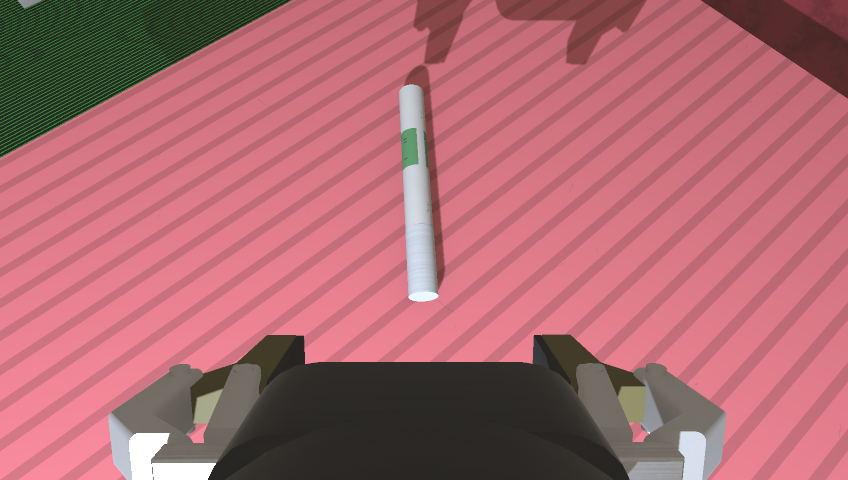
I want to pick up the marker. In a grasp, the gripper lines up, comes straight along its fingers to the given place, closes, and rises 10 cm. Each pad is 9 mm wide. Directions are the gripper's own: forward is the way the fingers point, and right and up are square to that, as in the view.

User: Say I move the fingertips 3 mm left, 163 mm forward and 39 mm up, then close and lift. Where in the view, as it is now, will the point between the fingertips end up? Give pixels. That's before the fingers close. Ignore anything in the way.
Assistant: (414, 183)

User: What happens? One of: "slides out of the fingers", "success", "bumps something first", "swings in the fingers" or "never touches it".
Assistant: success
